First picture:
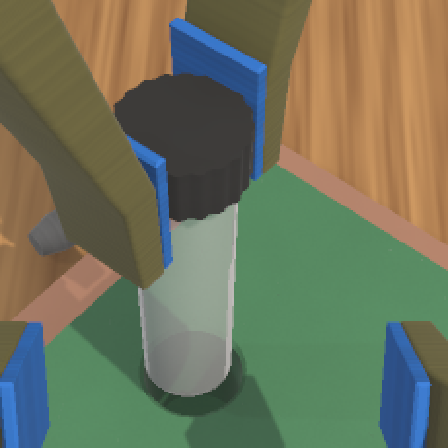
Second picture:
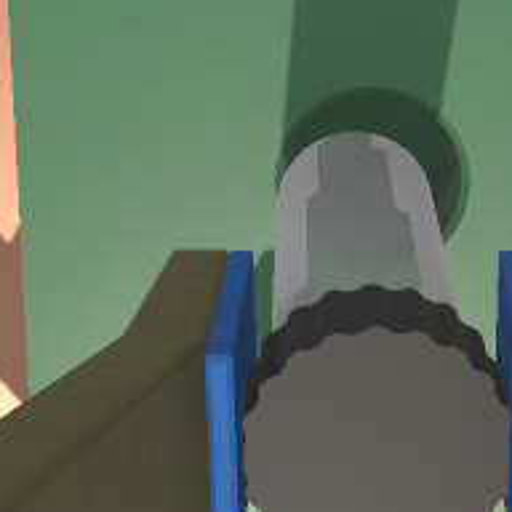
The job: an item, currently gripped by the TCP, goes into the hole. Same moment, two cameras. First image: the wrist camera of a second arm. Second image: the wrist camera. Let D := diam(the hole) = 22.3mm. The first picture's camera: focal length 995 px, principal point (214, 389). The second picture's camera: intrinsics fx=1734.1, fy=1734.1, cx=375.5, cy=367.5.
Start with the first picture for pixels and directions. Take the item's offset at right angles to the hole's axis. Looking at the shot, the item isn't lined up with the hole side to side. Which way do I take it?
Right
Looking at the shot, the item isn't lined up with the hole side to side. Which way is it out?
Left
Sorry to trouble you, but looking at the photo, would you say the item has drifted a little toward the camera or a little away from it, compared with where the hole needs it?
toward
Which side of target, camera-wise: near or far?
Near.
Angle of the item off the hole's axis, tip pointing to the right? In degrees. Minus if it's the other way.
-1
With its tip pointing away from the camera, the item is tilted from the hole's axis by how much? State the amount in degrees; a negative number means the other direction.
-2
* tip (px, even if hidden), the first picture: (187, 362)
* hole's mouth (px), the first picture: (193, 369)
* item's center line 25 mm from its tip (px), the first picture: (186, 292)
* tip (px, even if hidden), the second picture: (354, 204)
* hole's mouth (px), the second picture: (372, 182)
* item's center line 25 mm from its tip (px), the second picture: (361, 275)
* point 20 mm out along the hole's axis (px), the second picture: (372, 234)
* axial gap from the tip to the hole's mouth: 6.9 mm
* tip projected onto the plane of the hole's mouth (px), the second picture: (355, 187)
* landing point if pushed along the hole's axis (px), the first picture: (189, 378)
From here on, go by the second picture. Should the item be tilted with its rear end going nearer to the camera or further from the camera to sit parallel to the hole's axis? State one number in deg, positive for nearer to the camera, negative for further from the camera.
0
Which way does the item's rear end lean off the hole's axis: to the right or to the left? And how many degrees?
2° right
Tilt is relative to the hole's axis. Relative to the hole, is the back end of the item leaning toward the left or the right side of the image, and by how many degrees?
Toward the right side, 2 degrees
